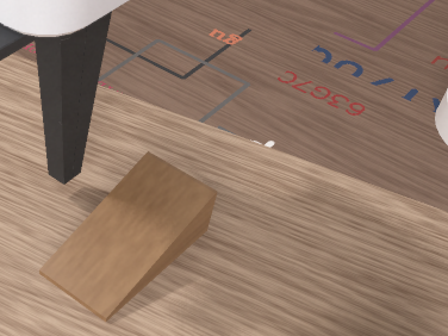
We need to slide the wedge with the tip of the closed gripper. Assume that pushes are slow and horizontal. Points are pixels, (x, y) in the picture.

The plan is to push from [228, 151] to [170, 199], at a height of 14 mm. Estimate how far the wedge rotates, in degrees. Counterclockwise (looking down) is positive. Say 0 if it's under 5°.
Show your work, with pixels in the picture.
In the picture, it goes mostly left.
The center of mass is at [141, 227]. Projected to the push's height, it's at [141, 221].
The push's line passes through the center of mass.
Pushing left, through the center of mass, slides it with almost no turn.
Answer: 0
